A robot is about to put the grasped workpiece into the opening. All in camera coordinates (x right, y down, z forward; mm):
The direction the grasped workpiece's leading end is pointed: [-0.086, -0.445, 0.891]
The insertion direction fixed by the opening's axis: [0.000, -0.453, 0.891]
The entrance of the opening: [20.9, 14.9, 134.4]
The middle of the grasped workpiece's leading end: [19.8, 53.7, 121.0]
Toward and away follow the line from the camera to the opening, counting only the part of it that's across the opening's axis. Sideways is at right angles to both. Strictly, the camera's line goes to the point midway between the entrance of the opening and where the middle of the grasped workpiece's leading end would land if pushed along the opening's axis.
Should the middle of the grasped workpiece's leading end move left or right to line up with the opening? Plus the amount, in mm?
7 mm right

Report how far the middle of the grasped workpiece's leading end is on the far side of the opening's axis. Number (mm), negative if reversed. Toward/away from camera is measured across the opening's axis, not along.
+28

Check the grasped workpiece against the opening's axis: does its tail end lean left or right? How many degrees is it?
4.9° right
